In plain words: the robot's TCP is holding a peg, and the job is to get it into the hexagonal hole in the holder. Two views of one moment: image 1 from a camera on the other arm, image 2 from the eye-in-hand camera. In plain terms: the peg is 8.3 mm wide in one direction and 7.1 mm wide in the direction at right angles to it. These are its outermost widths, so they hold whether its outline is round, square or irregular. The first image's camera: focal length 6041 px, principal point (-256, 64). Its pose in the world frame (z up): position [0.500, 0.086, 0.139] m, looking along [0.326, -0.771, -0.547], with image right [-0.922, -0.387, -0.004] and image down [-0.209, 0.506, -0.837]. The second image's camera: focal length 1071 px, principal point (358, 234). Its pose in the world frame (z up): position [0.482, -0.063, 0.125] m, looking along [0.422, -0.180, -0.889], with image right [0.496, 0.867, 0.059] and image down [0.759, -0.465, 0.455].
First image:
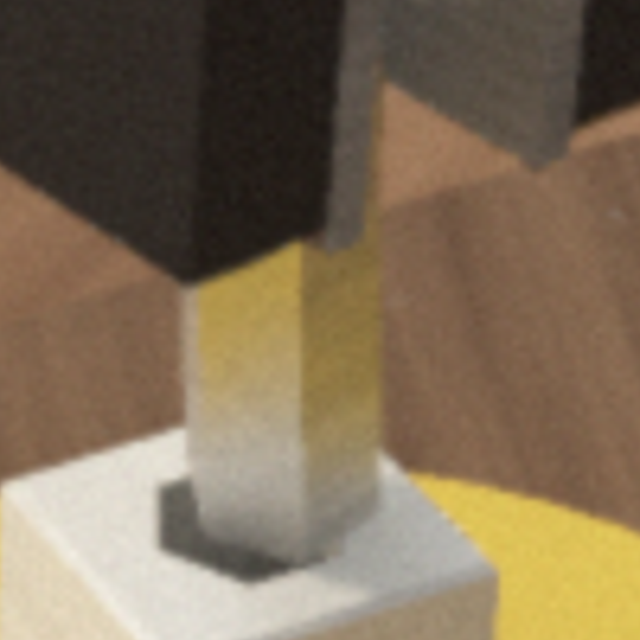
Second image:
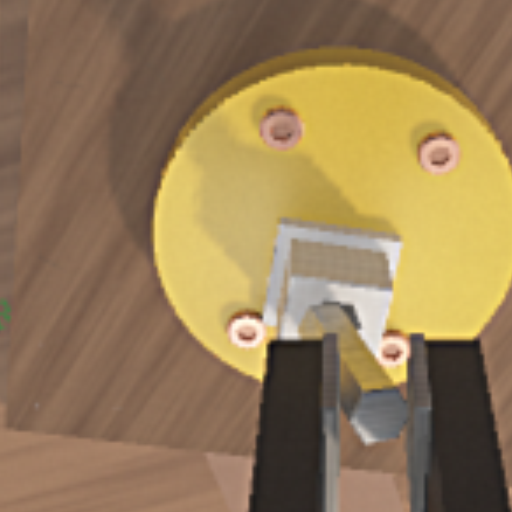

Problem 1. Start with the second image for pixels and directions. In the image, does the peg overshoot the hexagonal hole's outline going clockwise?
No.

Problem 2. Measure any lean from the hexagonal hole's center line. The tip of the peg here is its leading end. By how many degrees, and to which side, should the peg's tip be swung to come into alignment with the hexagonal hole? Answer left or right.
13 degrees, right

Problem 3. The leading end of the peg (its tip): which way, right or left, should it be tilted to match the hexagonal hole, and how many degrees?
Right, 13°

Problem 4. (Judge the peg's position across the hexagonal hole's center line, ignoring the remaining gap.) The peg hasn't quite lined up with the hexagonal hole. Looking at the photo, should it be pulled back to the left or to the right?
It should be pulled back to the right.

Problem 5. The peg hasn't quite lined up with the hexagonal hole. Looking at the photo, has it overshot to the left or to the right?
It has overshot to the left.

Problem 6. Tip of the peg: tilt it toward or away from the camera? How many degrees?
Toward, 9°
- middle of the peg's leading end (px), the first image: (283, 488)
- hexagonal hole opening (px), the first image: (248, 520)
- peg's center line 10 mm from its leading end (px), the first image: (280, 331)
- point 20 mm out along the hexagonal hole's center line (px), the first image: (270, 107)
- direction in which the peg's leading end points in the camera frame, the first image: [0.08, 0.67, 0.74]
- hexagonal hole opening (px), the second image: (333, 323)
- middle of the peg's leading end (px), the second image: (323, 326)
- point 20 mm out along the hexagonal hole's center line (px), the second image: (339, 404)
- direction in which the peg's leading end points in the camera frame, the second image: [-0.27, -0.29, 0.92]
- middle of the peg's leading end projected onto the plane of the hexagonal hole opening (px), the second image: (323, 322)
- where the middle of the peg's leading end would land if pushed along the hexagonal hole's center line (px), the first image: (282, 509)

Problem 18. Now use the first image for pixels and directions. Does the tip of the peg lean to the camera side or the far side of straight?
It leans to the far side, by 15°.

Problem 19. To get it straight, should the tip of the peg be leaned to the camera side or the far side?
Lean it 15° to the camera side.
